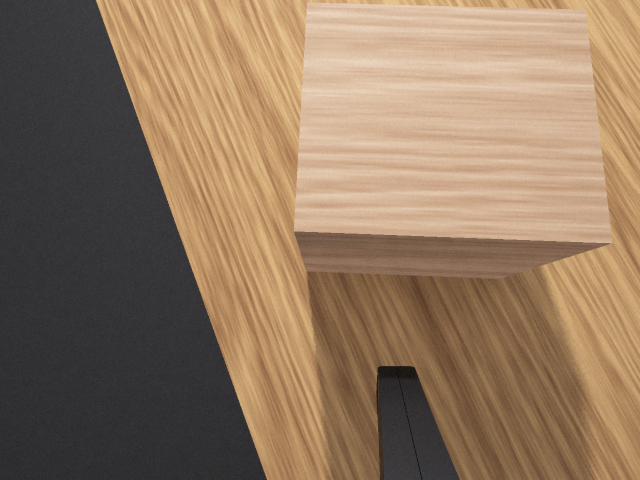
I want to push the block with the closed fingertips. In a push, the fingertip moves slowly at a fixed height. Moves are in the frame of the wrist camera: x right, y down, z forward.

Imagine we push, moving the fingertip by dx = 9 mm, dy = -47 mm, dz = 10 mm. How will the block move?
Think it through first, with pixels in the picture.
The push goes from (394, 376) to (416, 214).
In the picture, it goes mostly up.
The center of mass is at (419, 164). Projected to the push's height, it's at (422, 159).
The push's line passes through the center of mass.
Pushing up, through the center of mass, slides it with almost no turn.
Answer: It slides along with almost no turn.
